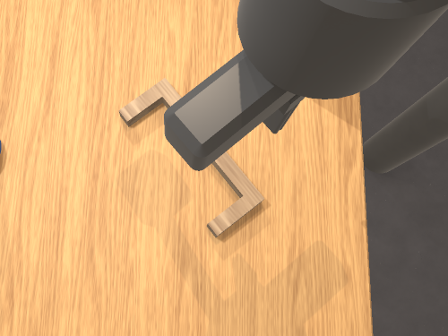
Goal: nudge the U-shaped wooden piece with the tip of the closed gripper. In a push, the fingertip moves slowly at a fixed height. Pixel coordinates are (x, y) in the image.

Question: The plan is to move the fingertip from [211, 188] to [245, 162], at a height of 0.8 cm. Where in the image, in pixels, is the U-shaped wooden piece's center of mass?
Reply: [198, 149]

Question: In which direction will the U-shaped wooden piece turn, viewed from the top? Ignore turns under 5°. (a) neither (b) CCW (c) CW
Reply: b
